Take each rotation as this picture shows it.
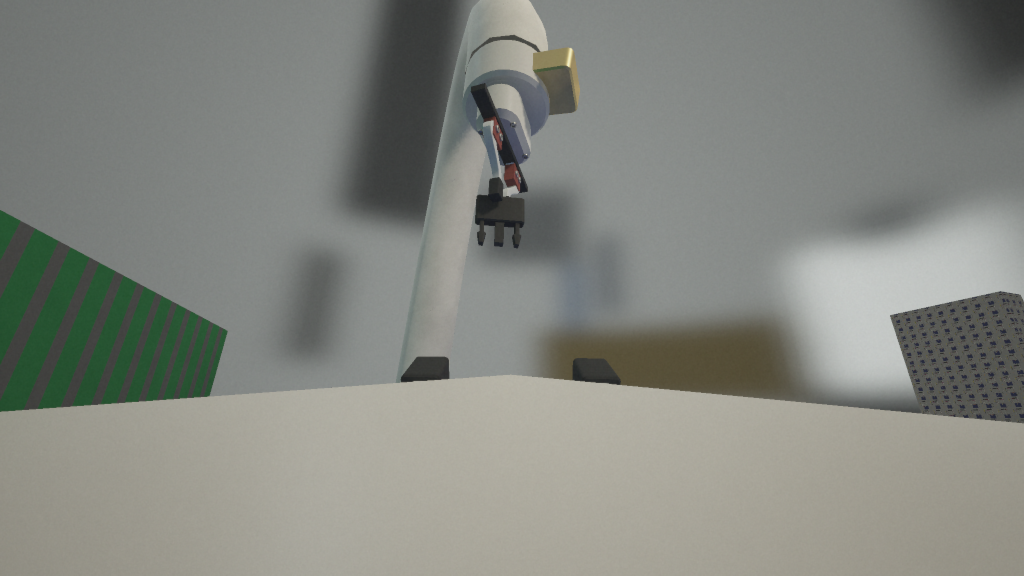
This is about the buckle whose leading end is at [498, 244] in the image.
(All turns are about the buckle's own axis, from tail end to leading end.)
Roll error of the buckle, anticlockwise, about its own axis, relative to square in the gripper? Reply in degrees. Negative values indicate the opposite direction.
-24
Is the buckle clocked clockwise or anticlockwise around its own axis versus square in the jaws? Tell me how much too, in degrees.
24° clockwise
